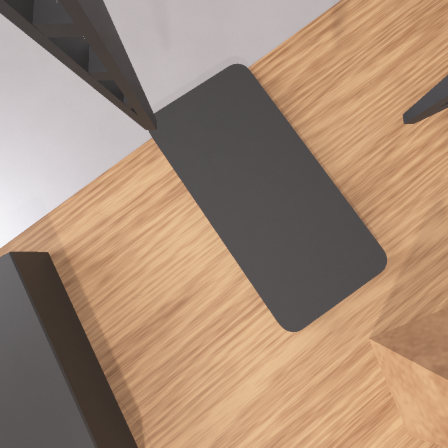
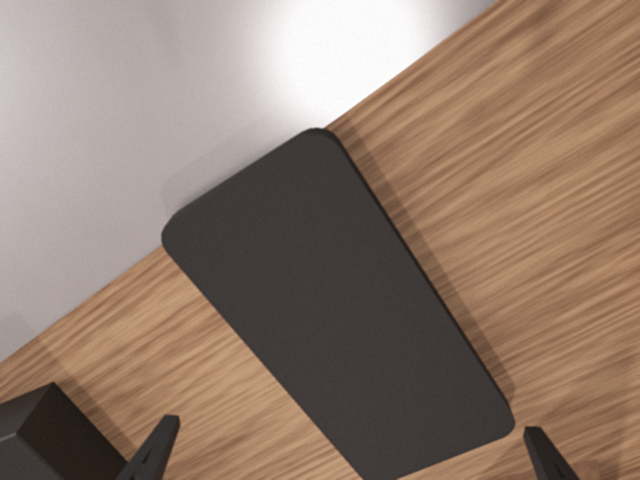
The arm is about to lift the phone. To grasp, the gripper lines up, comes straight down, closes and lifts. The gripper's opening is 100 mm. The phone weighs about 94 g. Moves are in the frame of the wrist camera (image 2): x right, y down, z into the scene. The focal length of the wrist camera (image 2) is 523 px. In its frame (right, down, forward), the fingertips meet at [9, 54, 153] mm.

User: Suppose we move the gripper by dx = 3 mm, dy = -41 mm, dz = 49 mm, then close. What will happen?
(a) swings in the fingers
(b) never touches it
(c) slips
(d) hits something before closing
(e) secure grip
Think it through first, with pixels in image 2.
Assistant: Open fingertips: [222, 272] and [481, 277]
Their height above the table: 6 mm
Way in: a finger hits the phone at [208, 272].
Answer: d

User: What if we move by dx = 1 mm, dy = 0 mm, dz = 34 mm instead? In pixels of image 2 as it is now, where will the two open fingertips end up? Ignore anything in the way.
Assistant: [206, 388] and [488, 396]

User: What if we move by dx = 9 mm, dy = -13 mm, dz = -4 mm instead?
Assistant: [207, 379] and [562, 389]

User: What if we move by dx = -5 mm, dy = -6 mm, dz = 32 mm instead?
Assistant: [189, 372] and [472, 380]

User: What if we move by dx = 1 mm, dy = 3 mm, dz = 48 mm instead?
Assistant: [215, 385] and [477, 393]
